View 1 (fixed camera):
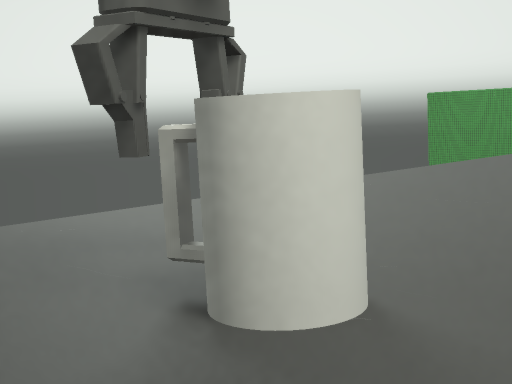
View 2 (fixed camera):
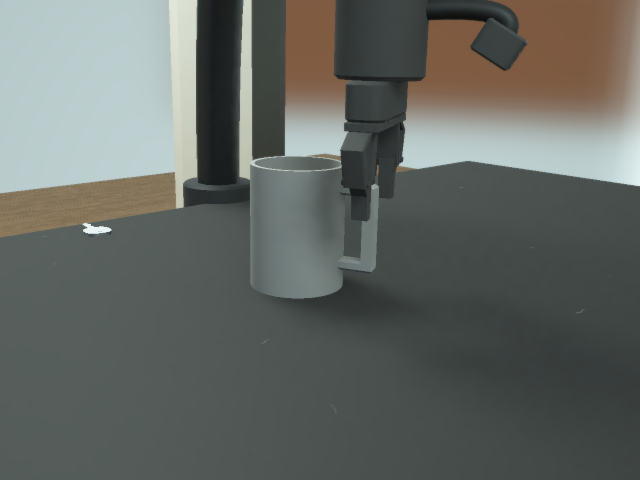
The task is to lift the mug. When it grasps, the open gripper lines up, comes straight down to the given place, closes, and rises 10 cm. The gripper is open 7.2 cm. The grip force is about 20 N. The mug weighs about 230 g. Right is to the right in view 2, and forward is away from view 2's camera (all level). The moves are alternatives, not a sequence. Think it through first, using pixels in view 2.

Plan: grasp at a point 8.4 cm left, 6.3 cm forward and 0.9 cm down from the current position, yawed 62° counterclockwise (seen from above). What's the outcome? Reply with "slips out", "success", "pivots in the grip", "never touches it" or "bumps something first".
Open fingertips: (240, 192) and (296, 206)
Their height above the table: 6.5 cm
Way in: clear.
The fingers overlap it by 3.4 cm from their tips.
Width at the pads: 0.4 cm
Once gripped, the pads press on it about 5° from head-on.
Weight: about 230 g
Center of mass: (304, 232), 4.2 cm horizontally from the middle of where it's gripped
The pads can hold that.
Answer: success

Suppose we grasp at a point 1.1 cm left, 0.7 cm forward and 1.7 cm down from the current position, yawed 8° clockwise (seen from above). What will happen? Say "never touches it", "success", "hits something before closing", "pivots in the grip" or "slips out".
Open fingertips: (338, 236) and (375, 216)
Their height above the table: 5.7 cm
Way in: clear.
The fingers overlap it by 3.0 cm from their tips.
Width at the pads: 1.2 cm
Once gripped, the pads press on it head-on.
Weight: about 230 g
Center of mass: (304, 232), 5.1 cm horizontally from the middle of where it's gripped
The pads can hold that.
Answer: success

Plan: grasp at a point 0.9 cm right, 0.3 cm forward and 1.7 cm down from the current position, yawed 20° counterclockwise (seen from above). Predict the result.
Open fingertips: (378, 217) and (390, 241)
Their height above the table: 5.7 cm
Way in: clear.
The fingers overlap it by 3.1 cm from their tips.
They only catch its edge, so the first finger pushes it aside.
Answer: A finger catches its edge, and pushes it aside.
